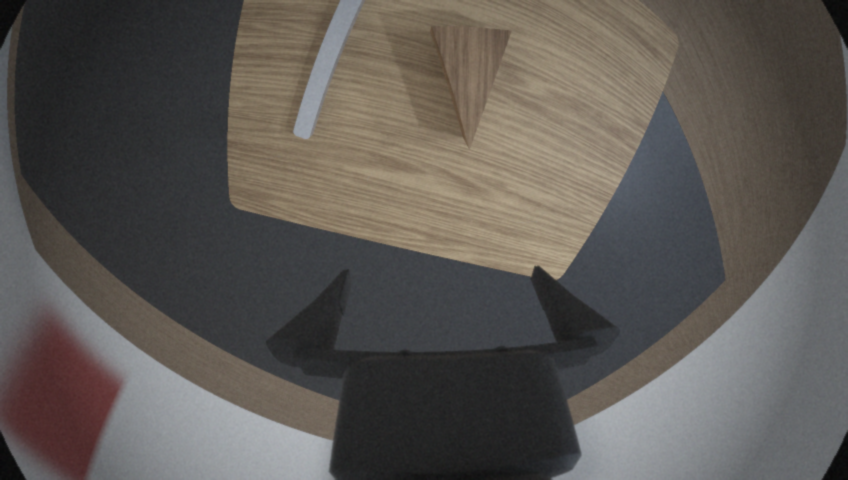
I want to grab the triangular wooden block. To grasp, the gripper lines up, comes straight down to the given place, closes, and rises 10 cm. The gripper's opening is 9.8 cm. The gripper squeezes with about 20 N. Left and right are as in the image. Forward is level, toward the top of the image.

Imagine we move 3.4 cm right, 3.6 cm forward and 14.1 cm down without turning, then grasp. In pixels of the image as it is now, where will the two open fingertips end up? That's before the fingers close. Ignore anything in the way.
(417, 136) and (523, 139)

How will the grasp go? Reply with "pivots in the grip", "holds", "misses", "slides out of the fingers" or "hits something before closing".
holds

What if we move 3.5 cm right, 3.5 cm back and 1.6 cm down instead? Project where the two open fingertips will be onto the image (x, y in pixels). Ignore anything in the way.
(417, 299) and (559, 292)

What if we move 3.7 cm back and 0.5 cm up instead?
(359, 326) and (520, 322)

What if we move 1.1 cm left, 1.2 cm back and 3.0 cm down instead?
(346, 258) and (498, 256)

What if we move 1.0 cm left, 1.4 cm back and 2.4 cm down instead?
(345, 266) and (500, 263)
